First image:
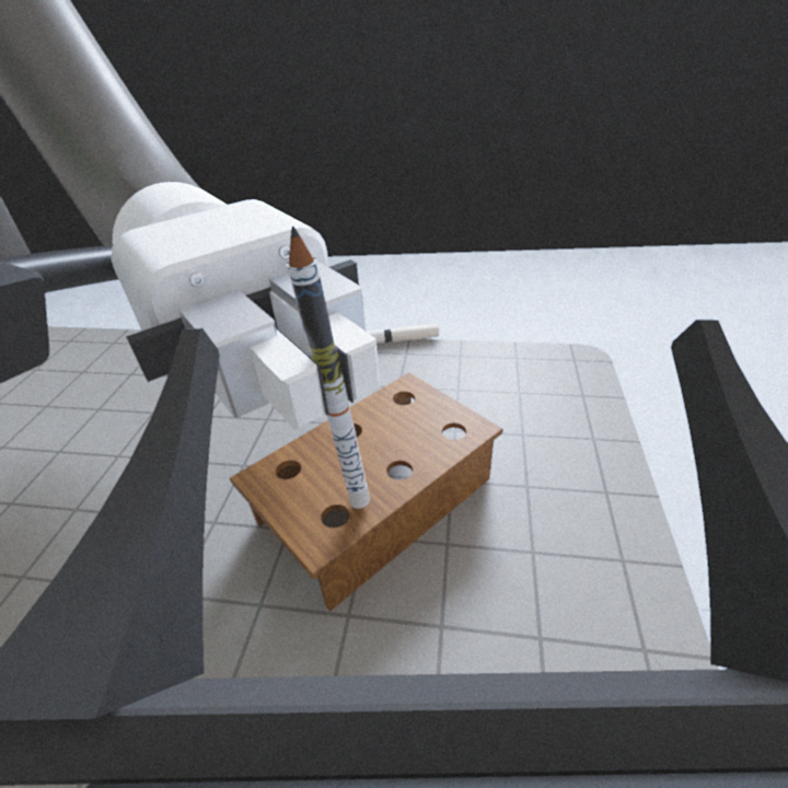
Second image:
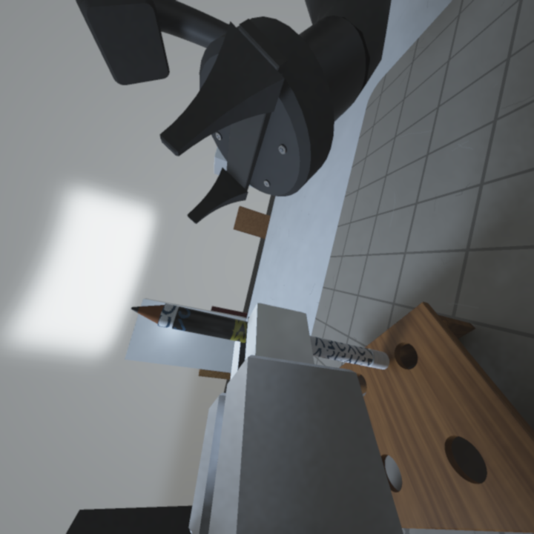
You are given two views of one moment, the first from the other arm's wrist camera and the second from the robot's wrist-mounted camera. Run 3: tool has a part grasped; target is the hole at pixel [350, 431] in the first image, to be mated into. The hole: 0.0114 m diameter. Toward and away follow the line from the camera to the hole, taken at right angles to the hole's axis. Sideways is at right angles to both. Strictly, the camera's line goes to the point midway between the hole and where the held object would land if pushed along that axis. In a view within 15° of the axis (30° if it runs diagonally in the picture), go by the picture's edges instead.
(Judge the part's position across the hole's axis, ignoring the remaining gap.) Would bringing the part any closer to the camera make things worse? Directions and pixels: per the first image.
Yes
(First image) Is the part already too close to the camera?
Yes
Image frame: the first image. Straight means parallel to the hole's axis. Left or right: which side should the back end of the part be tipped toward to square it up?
Right
